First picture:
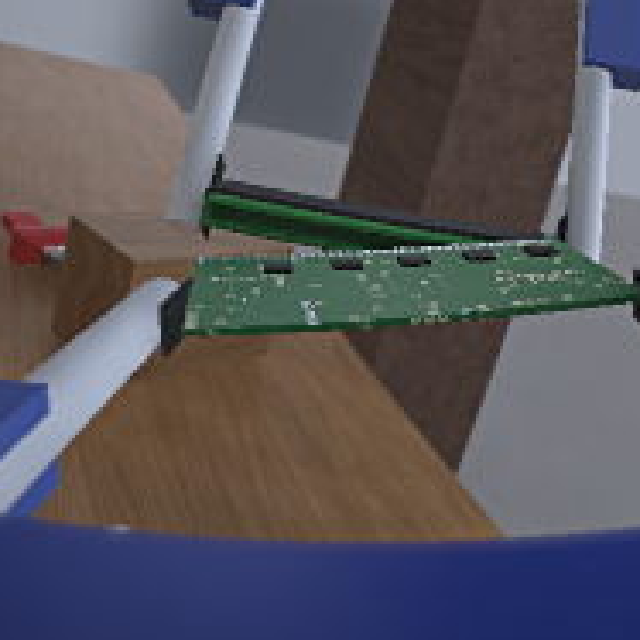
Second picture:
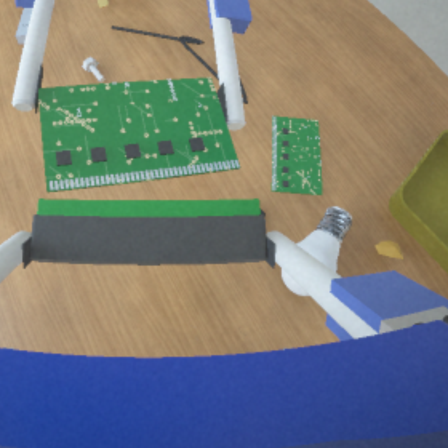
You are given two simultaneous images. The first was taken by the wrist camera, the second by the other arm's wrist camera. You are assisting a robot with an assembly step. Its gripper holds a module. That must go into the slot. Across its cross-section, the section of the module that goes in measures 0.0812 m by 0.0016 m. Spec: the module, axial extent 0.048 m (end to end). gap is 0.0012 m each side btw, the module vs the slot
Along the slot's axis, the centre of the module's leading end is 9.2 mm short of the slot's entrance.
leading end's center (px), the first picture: [381, 252]
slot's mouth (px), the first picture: [383, 244]
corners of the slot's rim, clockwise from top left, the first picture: [209, 203], [561, 263], [558, 279], [207, 219]
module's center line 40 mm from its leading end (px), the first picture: [419, 306]
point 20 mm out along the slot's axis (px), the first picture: [381, 261]
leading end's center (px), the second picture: [149, 180]
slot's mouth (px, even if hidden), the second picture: [148, 202]
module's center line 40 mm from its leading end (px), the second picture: [131, 96]
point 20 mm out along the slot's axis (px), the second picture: [148, 155]
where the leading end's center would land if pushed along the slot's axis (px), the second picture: [149, 202]
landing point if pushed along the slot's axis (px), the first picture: [382, 245]
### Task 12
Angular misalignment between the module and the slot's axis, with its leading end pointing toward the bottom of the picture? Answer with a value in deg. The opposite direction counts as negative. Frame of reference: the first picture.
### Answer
-3
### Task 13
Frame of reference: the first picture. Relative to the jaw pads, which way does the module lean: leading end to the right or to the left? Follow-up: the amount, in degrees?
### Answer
left, 11 deg
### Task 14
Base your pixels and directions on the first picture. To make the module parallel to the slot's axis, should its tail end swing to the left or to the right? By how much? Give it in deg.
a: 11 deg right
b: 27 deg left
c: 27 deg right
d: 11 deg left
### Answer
d
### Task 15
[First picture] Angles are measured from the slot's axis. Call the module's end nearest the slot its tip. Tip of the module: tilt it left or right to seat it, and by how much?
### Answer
Right by 11°
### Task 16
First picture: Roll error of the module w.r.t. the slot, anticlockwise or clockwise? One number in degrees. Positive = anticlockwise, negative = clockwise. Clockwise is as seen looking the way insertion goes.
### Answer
11
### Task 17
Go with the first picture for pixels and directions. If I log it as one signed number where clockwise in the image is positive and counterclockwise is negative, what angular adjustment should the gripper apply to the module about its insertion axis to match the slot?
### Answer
11°
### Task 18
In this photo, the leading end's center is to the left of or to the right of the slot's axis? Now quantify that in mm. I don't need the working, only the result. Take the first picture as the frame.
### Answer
left, 0.2 mm
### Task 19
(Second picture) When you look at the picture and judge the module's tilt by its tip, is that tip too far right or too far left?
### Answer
The tip is too far right.
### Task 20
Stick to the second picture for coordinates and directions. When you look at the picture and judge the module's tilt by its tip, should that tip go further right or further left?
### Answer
The tip should go further left.
